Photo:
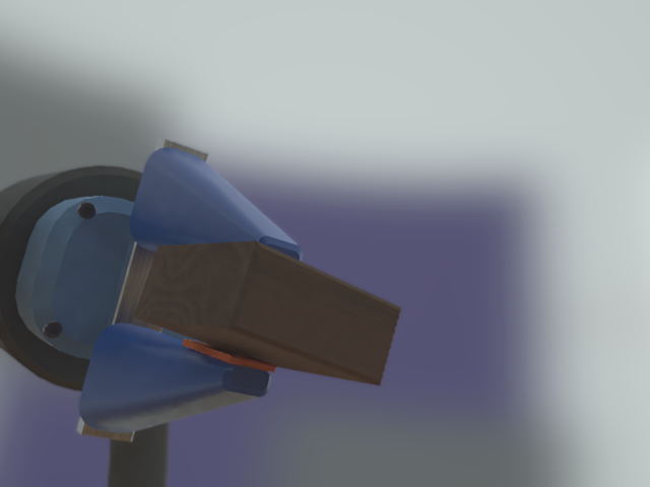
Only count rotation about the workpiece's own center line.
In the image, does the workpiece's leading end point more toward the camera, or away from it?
Toward
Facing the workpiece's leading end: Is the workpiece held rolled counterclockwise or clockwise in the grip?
Clockwise
